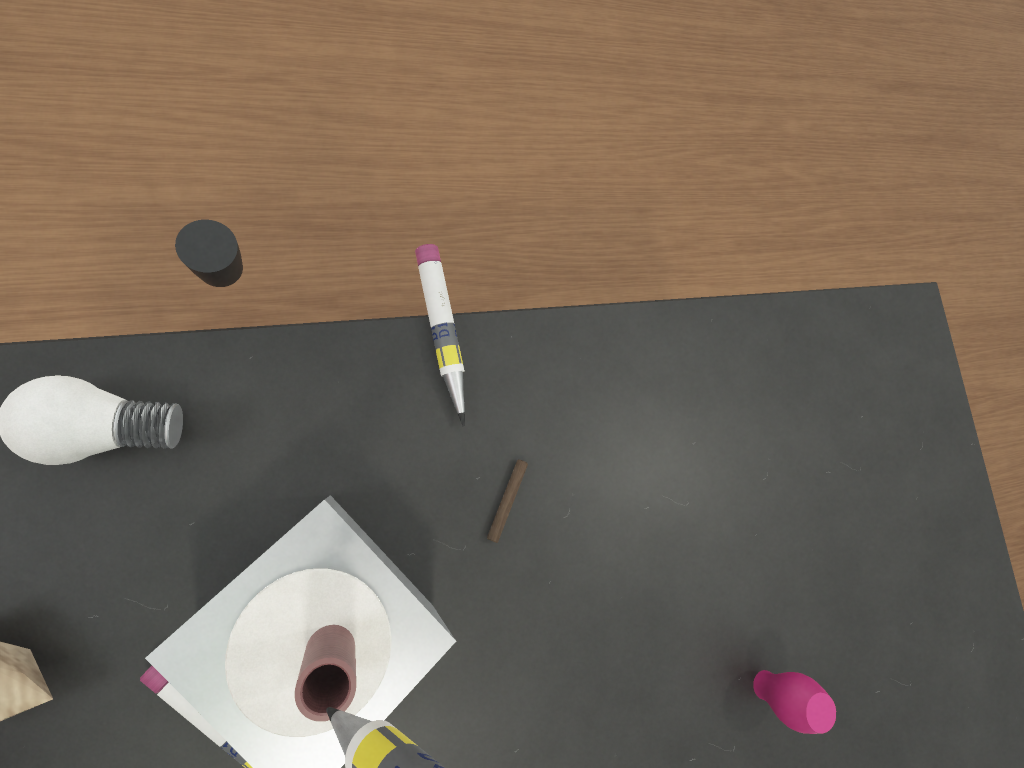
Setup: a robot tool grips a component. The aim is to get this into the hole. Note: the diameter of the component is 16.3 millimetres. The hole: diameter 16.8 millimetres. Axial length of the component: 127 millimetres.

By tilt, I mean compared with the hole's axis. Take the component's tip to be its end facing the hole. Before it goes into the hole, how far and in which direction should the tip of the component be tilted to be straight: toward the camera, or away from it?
1.7° toward the camera
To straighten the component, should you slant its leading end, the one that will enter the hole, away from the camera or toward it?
toward
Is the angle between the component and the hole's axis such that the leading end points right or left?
left
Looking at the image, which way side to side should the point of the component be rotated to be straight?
Right
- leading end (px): (328, 709)
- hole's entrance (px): (325, 689)
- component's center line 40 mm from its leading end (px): (377, 756)
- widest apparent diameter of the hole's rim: 51 px
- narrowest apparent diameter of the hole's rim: 44 px
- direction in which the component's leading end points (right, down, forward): [-0.60, 0.14, 0.78]
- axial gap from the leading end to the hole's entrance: 19.5 mm
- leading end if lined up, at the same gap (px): (323, 710)
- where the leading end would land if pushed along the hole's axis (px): (330, 688)
